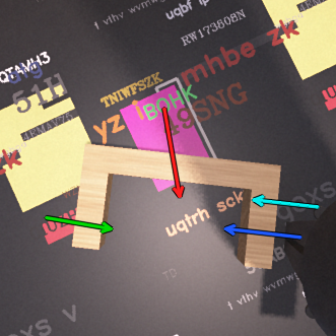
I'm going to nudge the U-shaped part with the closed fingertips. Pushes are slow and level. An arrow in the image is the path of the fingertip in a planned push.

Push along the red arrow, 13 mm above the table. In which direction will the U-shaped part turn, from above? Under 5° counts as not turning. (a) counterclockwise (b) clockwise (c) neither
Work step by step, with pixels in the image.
The push goes from [164, 108] to [179, 196].
In the image, it goes mostly down.
The center of mass is at [178, 189].
The push's line passes through the center of mass.
Pushing down, through the center of mass, slides it with almost no turn.
Answer: c
